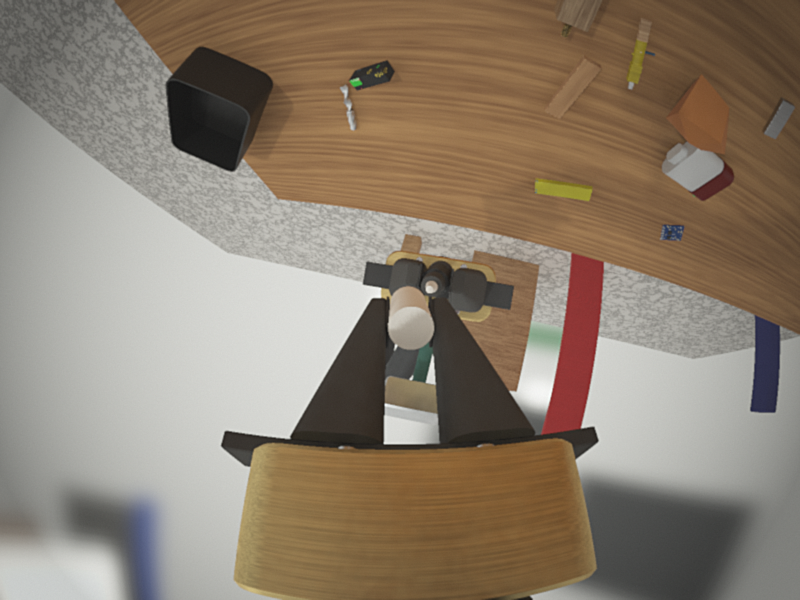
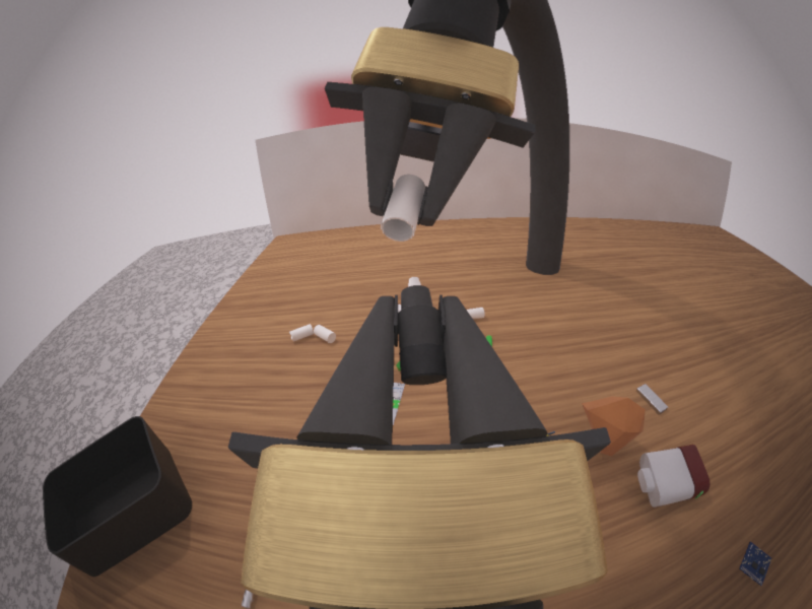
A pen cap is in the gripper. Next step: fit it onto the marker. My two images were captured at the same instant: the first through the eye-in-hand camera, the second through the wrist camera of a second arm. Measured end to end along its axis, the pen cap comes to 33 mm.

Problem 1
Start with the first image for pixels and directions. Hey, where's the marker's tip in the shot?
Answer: (429, 289)

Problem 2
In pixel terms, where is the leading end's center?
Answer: (408, 303)

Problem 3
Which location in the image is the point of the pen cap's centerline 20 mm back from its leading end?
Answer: (409, 317)

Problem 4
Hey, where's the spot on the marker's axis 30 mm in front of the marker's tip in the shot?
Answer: (417, 307)

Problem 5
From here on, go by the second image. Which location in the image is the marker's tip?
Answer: (413, 279)

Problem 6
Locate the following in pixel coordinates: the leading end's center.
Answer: (397, 230)

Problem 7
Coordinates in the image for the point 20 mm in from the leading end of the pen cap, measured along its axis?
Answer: (405, 202)

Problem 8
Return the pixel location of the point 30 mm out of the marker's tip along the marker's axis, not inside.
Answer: (407, 224)

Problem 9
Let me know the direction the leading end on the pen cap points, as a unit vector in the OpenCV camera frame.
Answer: [-0.19, 0.84, -0.51]

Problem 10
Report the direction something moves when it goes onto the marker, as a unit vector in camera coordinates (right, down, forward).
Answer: [0.08, 0.89, -0.45]

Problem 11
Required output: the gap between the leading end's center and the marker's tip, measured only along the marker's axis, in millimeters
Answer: 26

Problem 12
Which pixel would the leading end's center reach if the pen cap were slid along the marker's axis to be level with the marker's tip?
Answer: (401, 279)

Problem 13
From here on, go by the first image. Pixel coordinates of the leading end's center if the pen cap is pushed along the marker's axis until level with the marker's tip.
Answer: (420, 288)

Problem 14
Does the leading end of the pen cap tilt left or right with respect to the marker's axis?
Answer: Left

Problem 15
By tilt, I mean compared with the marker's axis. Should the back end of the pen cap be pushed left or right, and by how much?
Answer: Left, 16°

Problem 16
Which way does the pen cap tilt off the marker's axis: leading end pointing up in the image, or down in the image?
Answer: Down

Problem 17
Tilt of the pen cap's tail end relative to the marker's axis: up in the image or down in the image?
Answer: Up

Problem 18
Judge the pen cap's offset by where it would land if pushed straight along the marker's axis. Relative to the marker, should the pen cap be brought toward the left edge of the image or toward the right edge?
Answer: It should be brought toward the right edge.

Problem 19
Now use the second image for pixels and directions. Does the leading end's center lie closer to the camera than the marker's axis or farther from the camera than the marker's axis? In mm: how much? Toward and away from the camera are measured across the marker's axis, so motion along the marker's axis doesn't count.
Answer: 1 mm closer

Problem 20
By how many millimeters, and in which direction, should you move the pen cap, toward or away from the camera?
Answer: 1 mm away from the camera
